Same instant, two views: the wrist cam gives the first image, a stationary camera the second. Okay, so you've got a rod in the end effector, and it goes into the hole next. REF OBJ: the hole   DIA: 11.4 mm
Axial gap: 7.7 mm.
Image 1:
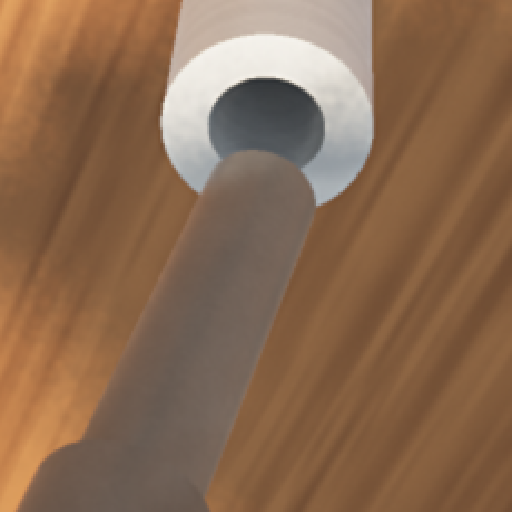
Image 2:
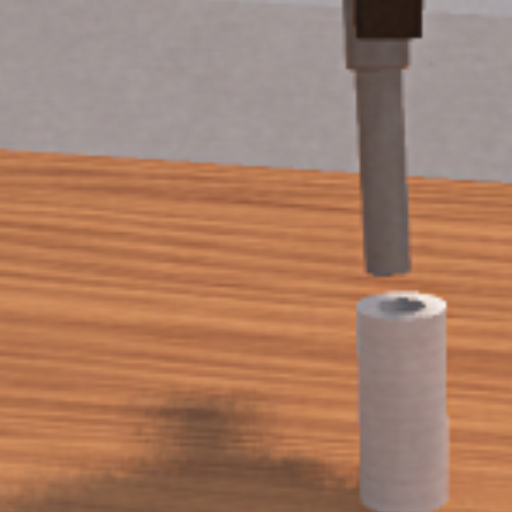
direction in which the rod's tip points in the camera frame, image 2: [0.03, 0.97, 0.26]
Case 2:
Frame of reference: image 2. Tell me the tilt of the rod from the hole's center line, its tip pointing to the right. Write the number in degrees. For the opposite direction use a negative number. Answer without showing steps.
1.7
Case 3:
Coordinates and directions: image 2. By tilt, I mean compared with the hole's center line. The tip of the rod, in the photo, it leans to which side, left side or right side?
right
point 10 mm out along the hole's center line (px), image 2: (400, 263)
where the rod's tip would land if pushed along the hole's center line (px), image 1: (265, 152)
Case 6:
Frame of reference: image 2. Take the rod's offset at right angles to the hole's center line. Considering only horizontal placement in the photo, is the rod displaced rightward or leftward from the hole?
It's displaced leftward.
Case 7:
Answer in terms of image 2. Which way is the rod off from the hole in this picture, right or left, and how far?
Left, 2.8 mm
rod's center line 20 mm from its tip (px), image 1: (208, 316)
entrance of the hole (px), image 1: (266, 128)
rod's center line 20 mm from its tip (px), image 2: (383, 184)
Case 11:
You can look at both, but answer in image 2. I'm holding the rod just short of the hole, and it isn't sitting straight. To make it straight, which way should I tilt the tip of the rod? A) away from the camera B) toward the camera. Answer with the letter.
A
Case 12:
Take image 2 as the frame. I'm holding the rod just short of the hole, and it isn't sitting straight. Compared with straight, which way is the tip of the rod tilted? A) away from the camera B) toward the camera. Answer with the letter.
B
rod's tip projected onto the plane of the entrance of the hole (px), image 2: (388, 306)
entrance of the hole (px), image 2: (401, 305)
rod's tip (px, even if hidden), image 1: (262, 194)
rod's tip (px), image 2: (388, 273)
